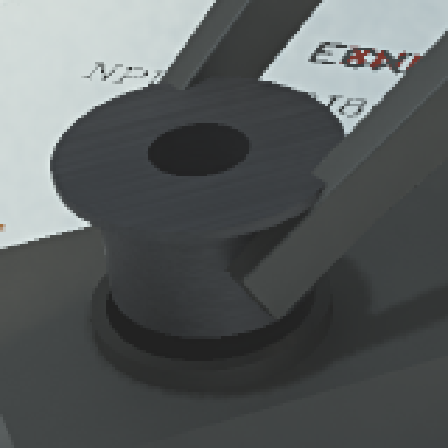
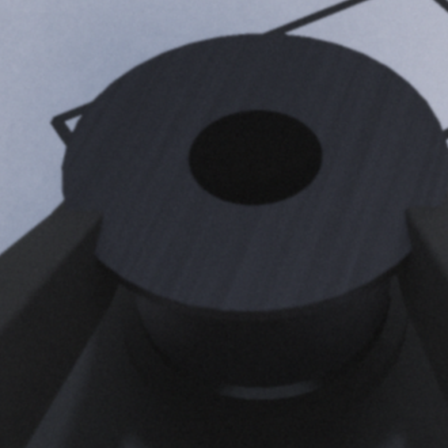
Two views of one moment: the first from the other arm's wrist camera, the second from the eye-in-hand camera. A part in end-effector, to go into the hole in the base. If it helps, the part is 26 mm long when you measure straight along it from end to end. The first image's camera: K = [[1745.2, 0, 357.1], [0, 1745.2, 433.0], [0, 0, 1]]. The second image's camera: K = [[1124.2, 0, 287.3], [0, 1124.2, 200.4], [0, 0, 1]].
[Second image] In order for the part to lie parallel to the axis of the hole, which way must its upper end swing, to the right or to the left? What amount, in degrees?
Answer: 0°
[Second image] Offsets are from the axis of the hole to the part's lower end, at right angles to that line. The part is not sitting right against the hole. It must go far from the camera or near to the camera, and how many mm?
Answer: Far from the camera, by 1.2 mm.
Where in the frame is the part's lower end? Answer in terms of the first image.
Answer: (214, 275)
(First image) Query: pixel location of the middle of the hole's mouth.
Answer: (210, 296)
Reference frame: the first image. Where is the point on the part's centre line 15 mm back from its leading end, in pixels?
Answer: (205, 205)
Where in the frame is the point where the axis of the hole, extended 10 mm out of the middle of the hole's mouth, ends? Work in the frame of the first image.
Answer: (205, 251)
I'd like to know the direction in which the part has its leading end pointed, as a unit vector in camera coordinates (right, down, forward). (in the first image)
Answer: [0.04, 0.76, 0.64]
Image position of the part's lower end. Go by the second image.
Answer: (262, 280)
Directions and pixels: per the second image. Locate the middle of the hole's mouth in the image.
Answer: (264, 291)
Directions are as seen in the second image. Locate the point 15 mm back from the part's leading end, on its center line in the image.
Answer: (258, 213)
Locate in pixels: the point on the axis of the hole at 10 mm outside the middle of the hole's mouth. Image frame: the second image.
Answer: (261, 249)
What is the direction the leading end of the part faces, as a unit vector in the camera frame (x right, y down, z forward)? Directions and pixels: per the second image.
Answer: [0.02, 0.68, 0.74]
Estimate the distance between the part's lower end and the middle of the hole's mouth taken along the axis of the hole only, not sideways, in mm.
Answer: 4.3
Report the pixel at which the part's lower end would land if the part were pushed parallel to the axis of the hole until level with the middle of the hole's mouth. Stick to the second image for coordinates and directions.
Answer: (263, 298)
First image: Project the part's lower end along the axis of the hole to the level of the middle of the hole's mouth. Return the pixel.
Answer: (216, 294)
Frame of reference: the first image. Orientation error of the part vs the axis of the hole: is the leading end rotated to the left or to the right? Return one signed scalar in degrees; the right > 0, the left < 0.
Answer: 0
